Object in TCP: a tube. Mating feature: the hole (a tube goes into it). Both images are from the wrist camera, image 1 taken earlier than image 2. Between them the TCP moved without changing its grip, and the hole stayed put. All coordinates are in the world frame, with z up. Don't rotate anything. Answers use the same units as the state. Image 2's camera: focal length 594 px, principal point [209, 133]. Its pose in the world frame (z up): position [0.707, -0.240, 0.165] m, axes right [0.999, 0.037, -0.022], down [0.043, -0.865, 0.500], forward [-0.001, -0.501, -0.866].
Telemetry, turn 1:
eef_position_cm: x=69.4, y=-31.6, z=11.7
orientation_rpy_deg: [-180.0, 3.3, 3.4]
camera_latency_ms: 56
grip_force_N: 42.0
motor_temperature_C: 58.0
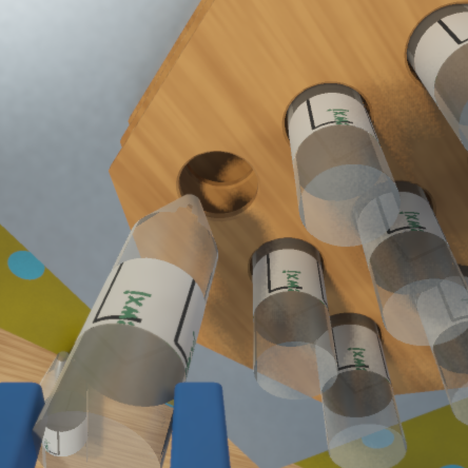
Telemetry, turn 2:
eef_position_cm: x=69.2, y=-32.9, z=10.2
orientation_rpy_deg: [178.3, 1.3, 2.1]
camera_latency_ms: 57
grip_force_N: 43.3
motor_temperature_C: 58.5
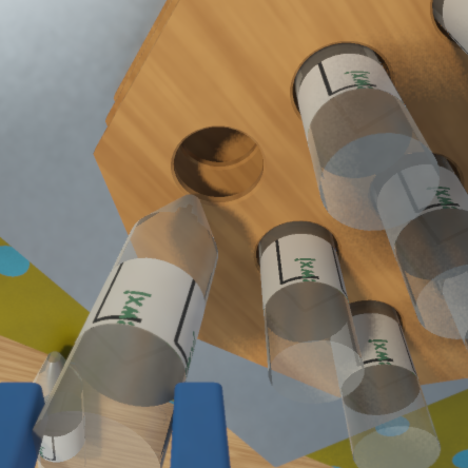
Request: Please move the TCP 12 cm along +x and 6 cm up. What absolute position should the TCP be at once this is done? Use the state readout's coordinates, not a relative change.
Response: x=81.2, y=-32.9, z=16.2
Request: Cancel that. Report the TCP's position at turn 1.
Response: x=69.4, y=-31.6, z=11.7
